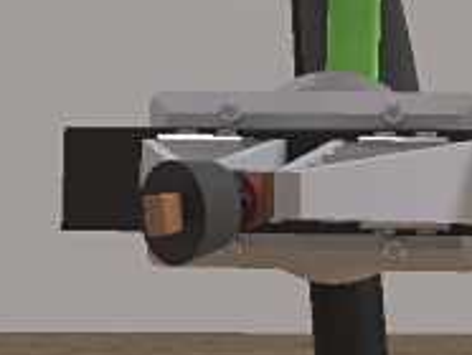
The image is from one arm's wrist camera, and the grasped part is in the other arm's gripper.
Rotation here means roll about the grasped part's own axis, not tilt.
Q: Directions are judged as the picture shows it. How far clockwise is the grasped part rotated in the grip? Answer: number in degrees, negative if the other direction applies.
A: -7
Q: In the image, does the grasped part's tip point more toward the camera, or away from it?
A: toward
